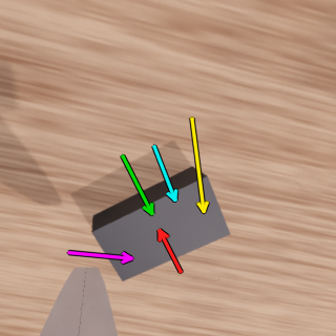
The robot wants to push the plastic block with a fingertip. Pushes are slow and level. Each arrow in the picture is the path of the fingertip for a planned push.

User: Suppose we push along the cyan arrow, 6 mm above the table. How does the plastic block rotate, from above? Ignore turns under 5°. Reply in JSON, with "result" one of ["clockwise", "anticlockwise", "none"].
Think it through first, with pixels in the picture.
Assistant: The push goes from [154, 146] to [175, 199].
In the picture, it goes mostly down.
The center of mass is at [157, 224]. Projected to the push's height, it's at [154, 219].
The push's line passes right of the center of mass.
Pushing down, right of the center of mass, turns it clockwise.
Answer: {"result": "clockwise"}
